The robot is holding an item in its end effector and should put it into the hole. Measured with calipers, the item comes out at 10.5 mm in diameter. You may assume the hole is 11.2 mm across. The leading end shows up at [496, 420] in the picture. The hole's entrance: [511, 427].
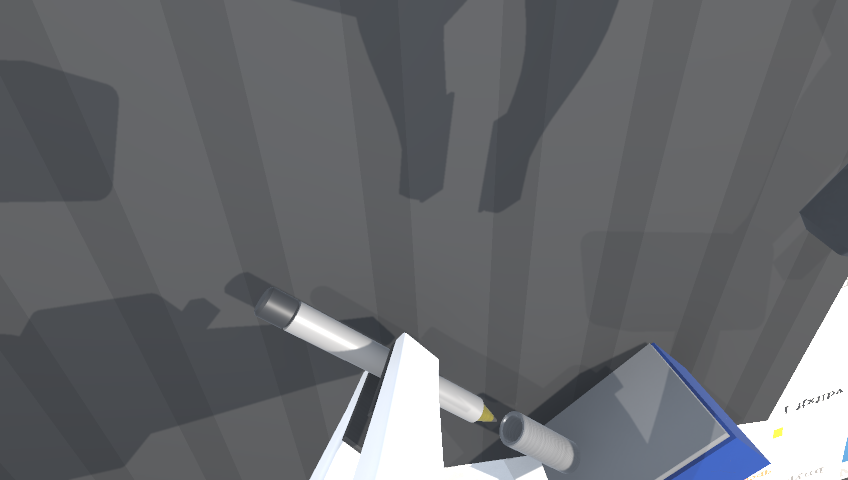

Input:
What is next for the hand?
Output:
It's lined up and straight, so push it straight in.
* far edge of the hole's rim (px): [503, 423]
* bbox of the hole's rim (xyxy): [501, 414, 521, 441]
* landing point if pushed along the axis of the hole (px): [511, 428]
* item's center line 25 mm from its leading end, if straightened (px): [453, 398]
